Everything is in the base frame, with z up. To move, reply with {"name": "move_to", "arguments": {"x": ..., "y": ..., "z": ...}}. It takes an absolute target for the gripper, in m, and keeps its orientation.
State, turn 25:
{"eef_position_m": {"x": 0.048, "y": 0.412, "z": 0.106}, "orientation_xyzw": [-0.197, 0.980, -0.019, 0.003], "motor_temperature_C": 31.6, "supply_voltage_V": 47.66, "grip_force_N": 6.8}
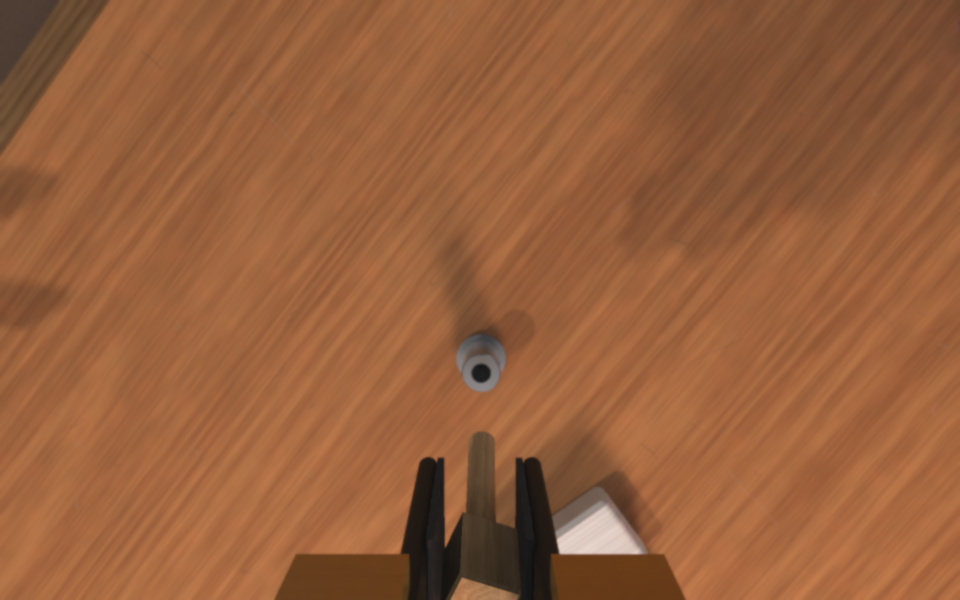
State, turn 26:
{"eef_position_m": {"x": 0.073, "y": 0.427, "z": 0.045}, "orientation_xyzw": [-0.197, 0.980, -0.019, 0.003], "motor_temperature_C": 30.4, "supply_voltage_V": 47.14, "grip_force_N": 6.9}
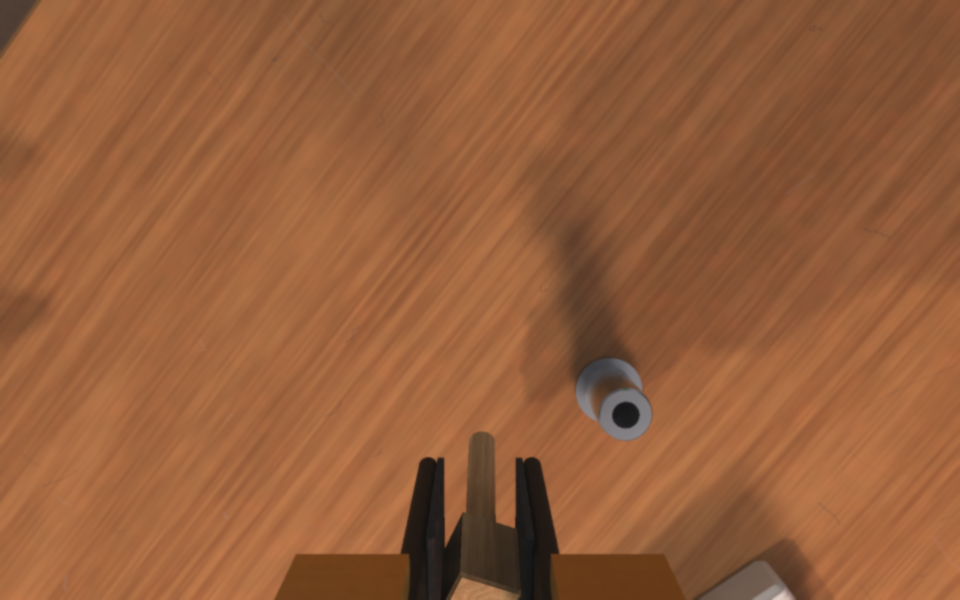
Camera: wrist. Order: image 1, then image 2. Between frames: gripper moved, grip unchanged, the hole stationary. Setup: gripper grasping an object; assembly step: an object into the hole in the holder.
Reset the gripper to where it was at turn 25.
{"name": "move_to", "arguments": {"x": 0.048, "y": 0.412, "z": 0.106}}
